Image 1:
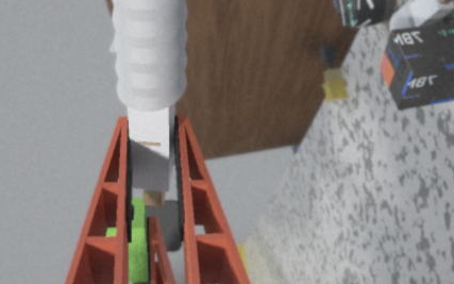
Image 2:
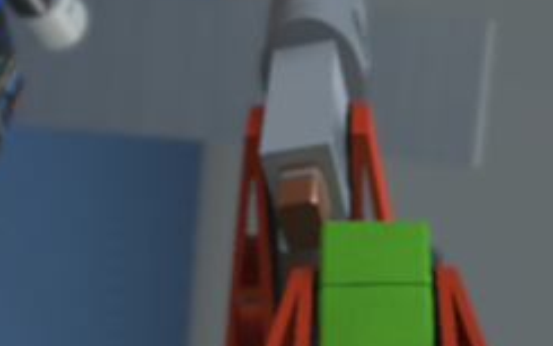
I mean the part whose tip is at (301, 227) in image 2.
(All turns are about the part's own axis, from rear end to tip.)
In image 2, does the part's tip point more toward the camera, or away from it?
toward
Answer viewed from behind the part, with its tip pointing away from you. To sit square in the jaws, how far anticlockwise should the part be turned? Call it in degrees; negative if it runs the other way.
9
